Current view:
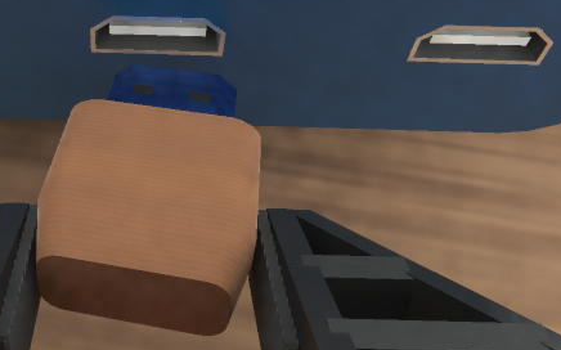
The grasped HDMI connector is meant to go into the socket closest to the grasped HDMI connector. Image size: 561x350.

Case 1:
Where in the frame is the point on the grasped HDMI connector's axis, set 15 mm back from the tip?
(154, 184)
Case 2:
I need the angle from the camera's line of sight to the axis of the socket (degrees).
45°
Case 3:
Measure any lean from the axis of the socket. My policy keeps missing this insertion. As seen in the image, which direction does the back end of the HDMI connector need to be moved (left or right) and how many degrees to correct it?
Right, 9 degrees
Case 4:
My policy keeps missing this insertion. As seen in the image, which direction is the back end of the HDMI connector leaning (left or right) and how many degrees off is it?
Left, 9 degrees
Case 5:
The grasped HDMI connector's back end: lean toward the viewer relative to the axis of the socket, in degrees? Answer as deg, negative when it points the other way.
8
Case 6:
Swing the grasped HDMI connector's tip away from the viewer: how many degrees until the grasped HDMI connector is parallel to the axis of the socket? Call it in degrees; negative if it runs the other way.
-8
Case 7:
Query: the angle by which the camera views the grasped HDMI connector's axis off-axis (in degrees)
42°
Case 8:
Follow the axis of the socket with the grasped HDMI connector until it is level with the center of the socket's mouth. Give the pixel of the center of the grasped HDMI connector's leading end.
(175, 59)
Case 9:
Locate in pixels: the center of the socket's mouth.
(157, 35)
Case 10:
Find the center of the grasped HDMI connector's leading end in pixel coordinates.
(175, 83)
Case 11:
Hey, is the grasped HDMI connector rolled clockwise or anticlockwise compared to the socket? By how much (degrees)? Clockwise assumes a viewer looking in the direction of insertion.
anticlockwise, 1°
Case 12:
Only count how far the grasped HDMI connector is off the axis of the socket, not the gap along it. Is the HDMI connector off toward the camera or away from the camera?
away from the camera
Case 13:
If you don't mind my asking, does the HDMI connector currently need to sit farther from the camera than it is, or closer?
closer
